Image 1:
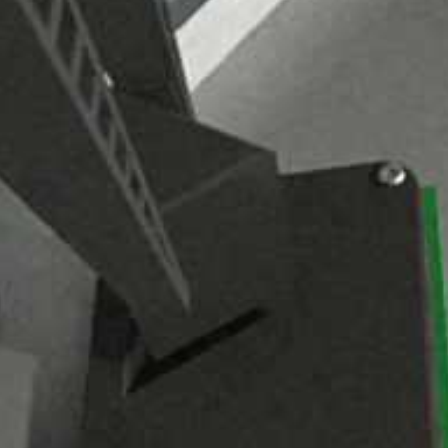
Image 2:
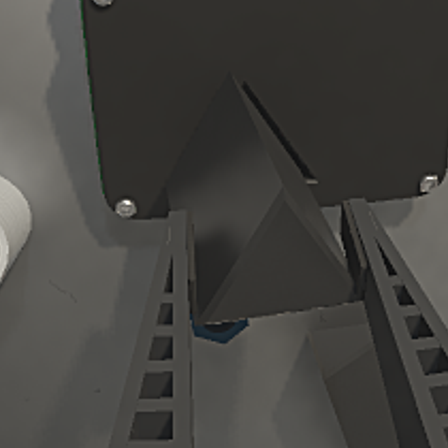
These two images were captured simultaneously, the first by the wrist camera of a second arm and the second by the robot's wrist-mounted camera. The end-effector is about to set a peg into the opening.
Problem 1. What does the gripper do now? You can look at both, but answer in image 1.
Tilt the peg's rear end 3° left and 8° away from the camera, pivoting on its tip. Shift the peg 9.0 mm left. Then slide it straight in.
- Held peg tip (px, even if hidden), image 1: (204, 290)
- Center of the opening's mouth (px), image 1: (174, 320)
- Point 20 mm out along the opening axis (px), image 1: (150, 277)
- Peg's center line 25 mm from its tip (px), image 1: (187, 241)
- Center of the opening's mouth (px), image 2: (246, 154)
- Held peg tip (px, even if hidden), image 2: (231, 141)
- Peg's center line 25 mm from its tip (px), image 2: (250, 191)
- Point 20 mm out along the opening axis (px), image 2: (253, 200)
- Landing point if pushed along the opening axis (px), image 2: (229, 129)
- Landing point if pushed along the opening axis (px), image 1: (210, 302)
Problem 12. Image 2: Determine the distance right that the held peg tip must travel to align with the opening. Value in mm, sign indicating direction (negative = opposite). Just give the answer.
3.4
